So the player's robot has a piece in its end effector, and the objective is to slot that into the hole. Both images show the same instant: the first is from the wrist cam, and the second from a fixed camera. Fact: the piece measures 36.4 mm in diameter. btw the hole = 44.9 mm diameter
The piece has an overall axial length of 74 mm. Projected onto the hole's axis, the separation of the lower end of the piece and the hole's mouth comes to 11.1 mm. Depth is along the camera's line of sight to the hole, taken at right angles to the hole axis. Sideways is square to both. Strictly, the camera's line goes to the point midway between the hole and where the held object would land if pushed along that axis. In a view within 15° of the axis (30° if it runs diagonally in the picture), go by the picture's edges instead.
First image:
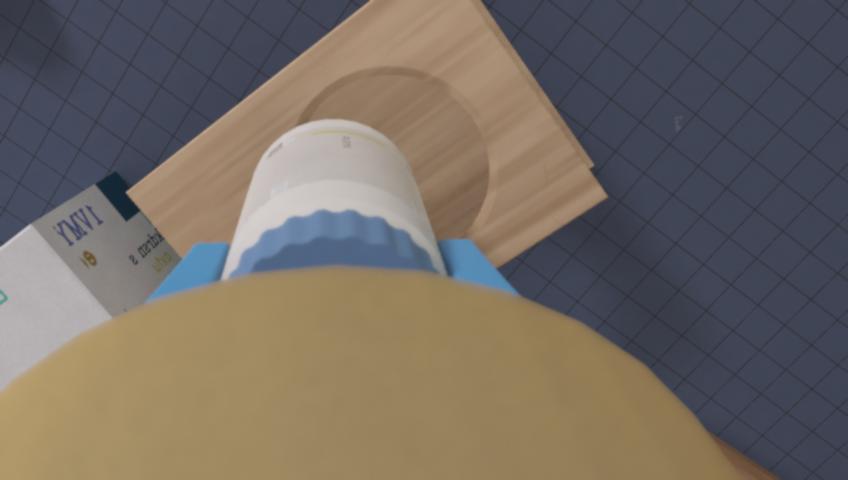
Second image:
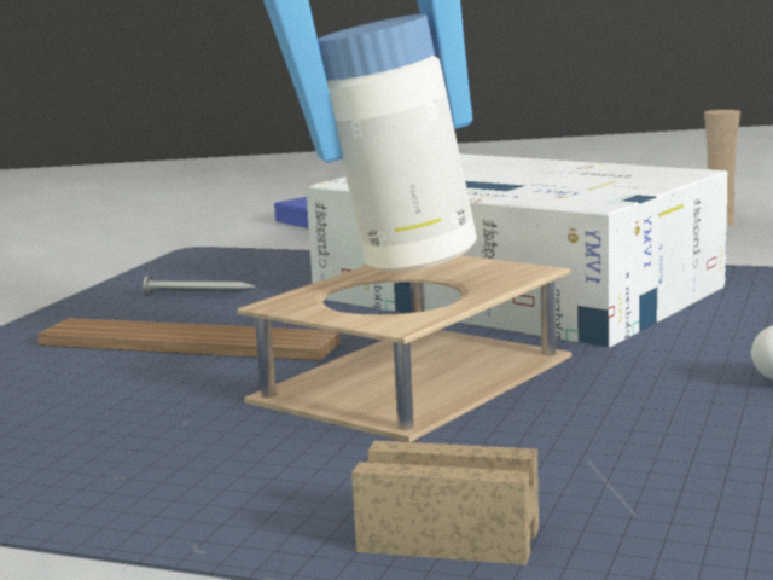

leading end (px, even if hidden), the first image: (334, 199)
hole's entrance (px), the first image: (391, 173)
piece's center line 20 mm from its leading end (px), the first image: (334, 228)
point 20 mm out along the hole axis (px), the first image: (380, 198)
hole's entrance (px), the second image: (392, 294)
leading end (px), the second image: (422, 254)
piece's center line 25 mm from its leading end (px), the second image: (405, 180)
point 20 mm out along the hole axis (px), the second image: (389, 232)
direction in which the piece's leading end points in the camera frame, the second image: [0.22, 0.93, 0.28]
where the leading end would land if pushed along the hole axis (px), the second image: (423, 287)
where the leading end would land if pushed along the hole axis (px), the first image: (342, 185)
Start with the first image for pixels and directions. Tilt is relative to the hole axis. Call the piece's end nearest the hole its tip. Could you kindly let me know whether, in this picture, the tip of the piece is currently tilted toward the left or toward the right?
The tip is tilted toward the left.
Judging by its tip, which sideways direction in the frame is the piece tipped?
Left
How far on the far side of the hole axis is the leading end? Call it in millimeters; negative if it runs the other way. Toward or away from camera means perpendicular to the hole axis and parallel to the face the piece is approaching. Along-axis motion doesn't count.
+8.0
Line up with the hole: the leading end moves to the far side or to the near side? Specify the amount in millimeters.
8.0 mm to the near side
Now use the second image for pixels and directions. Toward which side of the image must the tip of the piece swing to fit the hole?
Left
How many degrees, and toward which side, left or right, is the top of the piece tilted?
9.9 degrees, left
